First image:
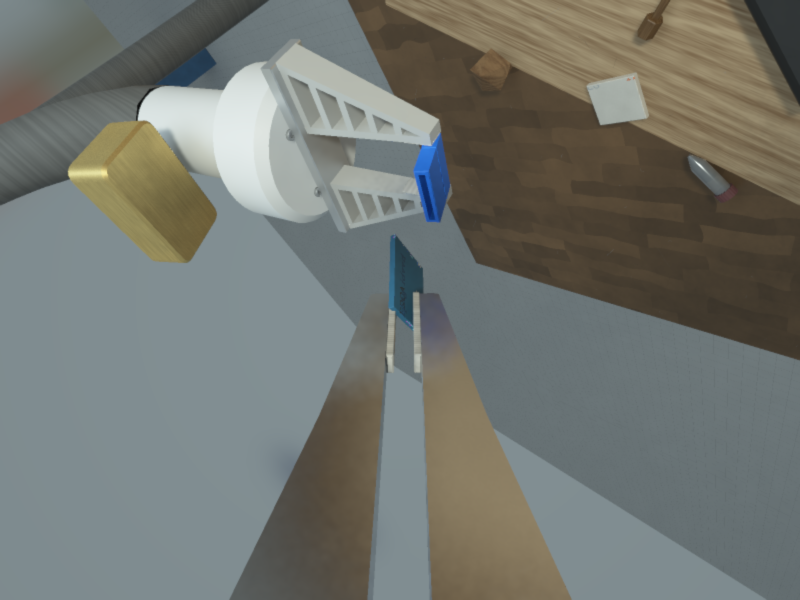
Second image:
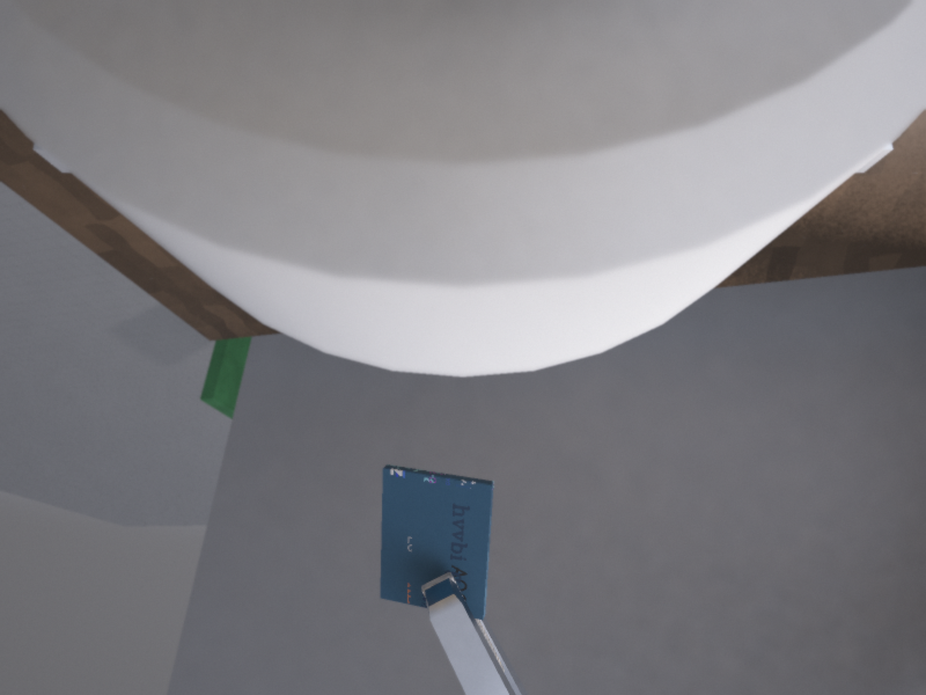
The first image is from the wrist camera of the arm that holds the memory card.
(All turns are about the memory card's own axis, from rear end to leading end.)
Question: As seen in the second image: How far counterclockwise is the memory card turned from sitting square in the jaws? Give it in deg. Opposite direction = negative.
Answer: -26

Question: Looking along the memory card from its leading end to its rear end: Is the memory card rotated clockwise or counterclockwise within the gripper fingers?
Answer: clockwise

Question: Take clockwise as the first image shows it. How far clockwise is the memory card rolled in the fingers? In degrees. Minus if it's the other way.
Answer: -26

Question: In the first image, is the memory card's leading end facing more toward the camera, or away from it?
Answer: away

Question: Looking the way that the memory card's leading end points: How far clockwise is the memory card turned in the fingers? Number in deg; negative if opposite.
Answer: -26
